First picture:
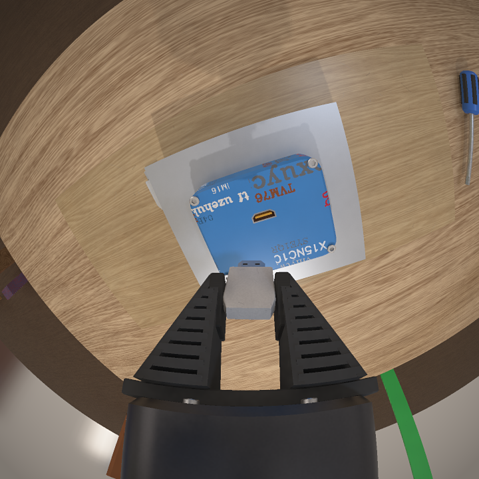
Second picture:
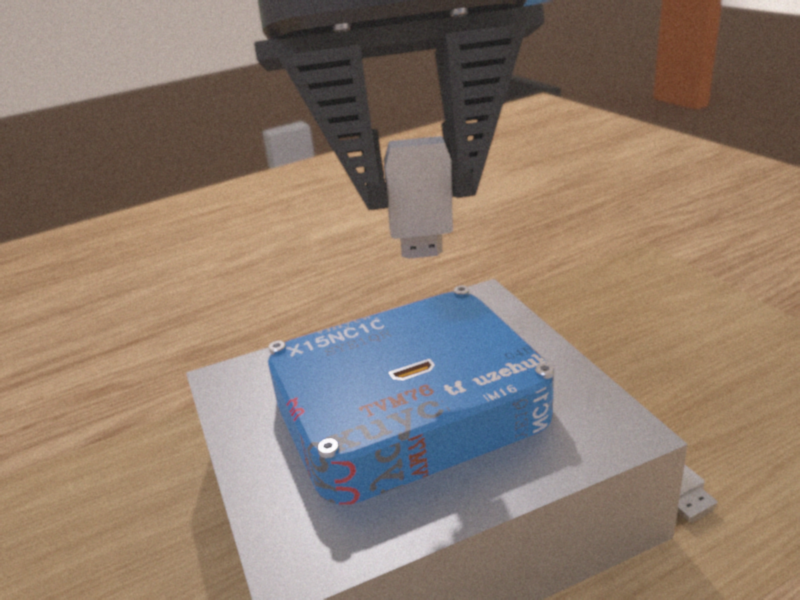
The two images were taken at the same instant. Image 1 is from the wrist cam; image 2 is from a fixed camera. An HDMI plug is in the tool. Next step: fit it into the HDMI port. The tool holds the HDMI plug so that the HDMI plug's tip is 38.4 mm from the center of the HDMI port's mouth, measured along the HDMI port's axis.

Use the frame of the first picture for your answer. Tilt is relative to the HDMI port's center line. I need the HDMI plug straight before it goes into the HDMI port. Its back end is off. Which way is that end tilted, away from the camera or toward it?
Toward the camera.
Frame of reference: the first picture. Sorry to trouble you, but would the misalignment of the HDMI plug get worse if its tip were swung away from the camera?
Yes
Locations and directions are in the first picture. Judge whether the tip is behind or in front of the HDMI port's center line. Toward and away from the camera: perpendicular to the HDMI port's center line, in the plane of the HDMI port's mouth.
behind
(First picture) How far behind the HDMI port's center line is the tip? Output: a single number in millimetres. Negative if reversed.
12.4
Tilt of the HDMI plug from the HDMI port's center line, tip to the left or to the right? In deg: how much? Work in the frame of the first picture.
right, 1°
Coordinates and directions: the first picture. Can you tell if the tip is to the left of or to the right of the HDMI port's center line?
left
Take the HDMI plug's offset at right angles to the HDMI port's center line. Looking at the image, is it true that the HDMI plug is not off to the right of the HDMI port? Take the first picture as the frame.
Yes
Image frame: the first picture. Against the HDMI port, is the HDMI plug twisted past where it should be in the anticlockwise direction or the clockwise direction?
clockwise
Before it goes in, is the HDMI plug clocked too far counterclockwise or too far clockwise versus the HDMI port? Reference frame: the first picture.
clockwise
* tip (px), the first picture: (251, 264)
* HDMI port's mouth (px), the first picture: (263, 215)
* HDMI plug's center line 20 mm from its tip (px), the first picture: (250, 284)
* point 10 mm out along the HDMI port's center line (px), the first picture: (264, 221)
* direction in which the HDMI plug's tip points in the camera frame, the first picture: [0.07, -0.37, 0.93]
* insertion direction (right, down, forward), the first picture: [0.05, -0.43, 0.90]
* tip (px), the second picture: (422, 254)
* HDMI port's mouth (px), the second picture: (413, 370)
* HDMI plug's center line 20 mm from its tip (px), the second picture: (419, 201)
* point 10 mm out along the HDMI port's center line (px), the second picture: (410, 347)
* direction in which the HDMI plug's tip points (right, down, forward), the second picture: [0.06, 0.82, 0.57]
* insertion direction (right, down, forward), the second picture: [0.08, 0.85, 0.51]
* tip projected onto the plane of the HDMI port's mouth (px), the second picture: (430, 346)
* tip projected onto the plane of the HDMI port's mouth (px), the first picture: (251, 234)
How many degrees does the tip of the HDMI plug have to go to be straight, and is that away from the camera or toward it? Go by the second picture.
4°, toward the camera
